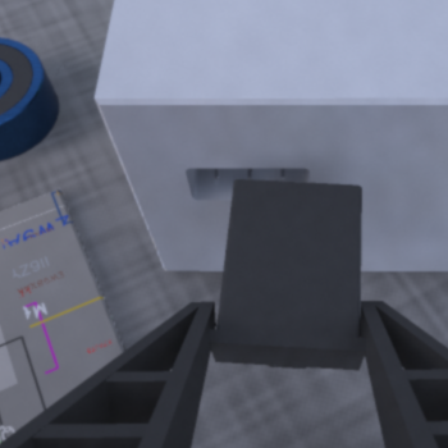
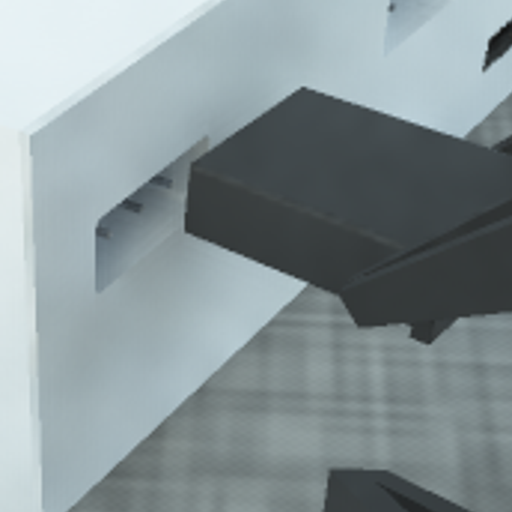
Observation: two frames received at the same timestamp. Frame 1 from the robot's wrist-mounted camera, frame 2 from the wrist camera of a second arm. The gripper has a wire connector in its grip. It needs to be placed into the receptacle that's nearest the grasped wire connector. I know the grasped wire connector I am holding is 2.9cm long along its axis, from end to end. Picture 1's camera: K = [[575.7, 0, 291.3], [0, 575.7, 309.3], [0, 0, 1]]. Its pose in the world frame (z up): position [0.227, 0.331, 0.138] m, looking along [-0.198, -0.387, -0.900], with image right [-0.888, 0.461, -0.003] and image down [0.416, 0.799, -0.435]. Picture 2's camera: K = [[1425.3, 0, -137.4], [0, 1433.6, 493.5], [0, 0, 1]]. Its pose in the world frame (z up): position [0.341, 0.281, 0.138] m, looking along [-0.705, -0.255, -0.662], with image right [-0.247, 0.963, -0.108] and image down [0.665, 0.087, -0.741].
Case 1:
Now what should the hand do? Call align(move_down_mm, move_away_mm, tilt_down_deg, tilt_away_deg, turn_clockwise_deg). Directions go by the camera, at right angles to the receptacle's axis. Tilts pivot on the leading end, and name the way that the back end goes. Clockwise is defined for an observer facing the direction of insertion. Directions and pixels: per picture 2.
align(8.2, -4.9, -4, 1, -1)

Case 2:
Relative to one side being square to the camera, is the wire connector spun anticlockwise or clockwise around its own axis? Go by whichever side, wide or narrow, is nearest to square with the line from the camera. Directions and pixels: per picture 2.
Anticlockwise
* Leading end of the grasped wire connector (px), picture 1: x=297, y=195
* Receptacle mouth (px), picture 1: x=249, y=184
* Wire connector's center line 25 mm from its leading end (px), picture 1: x=288, y=333
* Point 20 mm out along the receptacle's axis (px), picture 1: x=244, y=283
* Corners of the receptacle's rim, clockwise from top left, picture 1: x=184, y=168, x=310, y=168, x=308, y=200, x=192, y=200
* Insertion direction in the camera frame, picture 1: [0.00, -0.90, 0.44]
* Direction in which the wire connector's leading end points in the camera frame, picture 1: [0.06, -0.92, 0.40]
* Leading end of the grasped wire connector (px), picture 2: x=243, y=157
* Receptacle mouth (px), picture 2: x=153, y=213
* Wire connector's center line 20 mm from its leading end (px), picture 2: x=415, y=221
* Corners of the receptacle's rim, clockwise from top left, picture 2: x=95, y=222, x=210, y=132, x=205, y=205, x=95, y=296
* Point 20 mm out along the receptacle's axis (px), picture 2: x=323, y=268
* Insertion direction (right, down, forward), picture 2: [-0.74, -0.39, 0.55]
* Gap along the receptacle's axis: 5.5 mm
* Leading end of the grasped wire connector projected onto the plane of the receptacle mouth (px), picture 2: x=199, y=144
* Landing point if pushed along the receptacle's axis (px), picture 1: x=297, y=170

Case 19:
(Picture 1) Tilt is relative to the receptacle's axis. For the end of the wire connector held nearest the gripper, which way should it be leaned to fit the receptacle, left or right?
right

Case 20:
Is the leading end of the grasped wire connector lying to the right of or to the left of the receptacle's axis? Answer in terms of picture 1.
Right

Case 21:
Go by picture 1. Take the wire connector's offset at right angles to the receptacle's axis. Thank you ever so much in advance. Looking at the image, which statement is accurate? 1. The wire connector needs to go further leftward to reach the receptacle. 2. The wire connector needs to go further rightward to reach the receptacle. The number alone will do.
1
